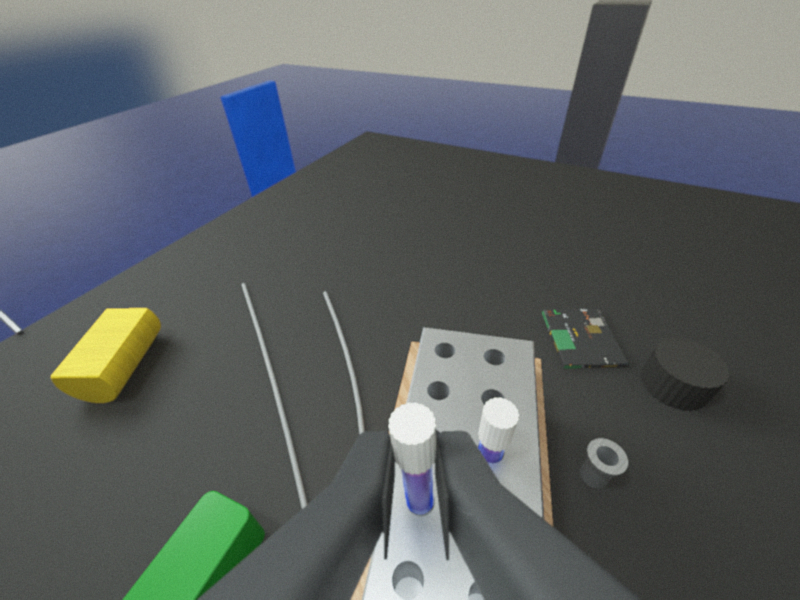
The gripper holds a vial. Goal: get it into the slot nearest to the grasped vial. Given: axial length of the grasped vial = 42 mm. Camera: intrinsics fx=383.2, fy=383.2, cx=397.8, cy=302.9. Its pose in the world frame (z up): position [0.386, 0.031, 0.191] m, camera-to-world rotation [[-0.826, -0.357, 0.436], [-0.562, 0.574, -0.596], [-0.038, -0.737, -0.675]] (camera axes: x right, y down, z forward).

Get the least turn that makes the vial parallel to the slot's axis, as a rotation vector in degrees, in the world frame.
[0, -3, 0]

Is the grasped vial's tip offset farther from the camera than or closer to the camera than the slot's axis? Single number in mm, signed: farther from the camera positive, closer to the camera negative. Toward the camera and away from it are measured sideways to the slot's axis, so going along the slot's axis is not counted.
-3

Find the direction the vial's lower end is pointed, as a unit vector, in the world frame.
[-0.05, 0.00, -1.00]

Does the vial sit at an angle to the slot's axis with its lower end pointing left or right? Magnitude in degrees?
Right, 2 degrees

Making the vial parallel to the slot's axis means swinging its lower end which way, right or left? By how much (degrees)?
Left, 2 degrees

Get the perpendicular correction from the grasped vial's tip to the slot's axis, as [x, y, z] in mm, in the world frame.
[1.2, -2.3, 0.0]

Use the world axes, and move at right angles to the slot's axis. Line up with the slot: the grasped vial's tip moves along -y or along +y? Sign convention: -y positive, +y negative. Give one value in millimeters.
2

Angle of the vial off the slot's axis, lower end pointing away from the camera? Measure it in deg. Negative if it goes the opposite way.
-1

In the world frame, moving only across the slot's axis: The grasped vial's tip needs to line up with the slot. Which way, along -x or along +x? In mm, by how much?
+x, 1 mm

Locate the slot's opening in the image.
[420, 500]

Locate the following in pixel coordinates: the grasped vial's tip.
[419, 500]

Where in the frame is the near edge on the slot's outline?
[420, 516]

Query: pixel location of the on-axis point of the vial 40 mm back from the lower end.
[412, 427]

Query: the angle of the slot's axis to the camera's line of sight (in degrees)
20 degrees

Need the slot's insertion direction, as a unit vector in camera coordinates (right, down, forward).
[0.04, 0.74, 0.67]

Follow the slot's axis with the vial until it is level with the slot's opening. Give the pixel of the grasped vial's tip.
[419, 509]

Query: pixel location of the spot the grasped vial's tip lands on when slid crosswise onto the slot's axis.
[420, 491]
